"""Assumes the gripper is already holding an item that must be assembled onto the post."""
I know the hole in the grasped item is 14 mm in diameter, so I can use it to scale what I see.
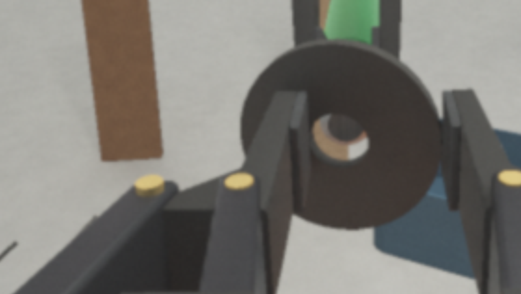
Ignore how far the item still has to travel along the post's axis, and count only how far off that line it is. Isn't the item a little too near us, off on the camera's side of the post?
Yes

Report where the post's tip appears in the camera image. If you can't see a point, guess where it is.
(346, 125)

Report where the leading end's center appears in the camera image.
(341, 133)

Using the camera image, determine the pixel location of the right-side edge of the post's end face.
(364, 126)

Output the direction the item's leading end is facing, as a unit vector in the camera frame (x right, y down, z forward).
[0.17, -0.32, 0.93]

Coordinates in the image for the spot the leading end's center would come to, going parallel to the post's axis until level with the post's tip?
(343, 117)

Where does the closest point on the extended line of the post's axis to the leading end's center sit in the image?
(344, 142)
